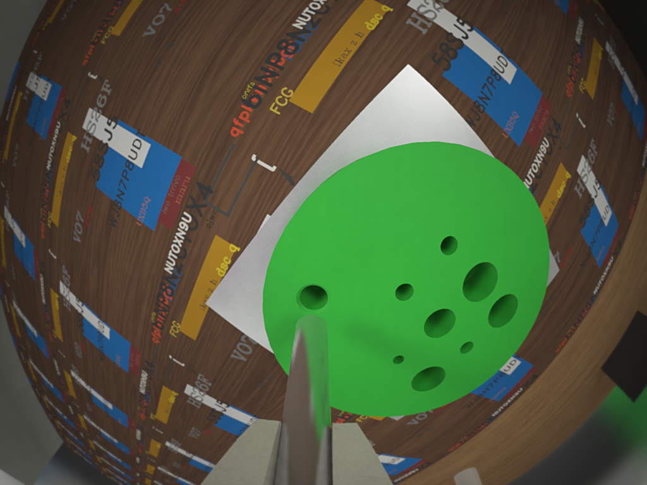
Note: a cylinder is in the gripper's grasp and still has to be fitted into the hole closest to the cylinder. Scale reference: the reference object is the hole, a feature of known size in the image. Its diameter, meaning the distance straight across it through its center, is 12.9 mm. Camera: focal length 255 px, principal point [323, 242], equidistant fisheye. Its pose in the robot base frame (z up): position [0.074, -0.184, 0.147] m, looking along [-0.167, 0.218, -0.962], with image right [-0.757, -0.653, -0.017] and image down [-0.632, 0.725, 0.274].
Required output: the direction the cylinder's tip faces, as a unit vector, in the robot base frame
[0.02, 0.01, -1.00]
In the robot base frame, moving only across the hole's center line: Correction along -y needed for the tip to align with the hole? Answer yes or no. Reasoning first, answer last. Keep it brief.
Move right ≈ -0.5 mm, along [-0.82, -0.57, 0.00]
Move to the far side ≈ -4.0 mm, along [-0.57, 0.82, 0.00]
y: -0.5 × -0.57 + -4.0 × 0.82 = -3.0 mm
Answer: Yes
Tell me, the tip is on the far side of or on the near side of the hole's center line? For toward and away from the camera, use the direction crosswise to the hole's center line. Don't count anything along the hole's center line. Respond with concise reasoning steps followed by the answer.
Tip at [311, 325], hole at [313, 299]
Gap along the axis ≈ 15.2 mm
Pushed straight in, it lands at [313, 307]
Its miss has a component of 7.7 px to the far side
Scale that way ≈ 1.91 px/mm
Offset = 7.7 / 1.91 = 4.0 mm
Answer: Far side
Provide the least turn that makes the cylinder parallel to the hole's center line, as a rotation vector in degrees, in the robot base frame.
[-1, 1, 0]
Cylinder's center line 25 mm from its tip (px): [309, 368]
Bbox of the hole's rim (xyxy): [299, 286, 327, 311]
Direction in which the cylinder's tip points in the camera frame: [-0.01, -0.27, 0.96]
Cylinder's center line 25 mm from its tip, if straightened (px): [307, 368]
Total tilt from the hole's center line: 1°
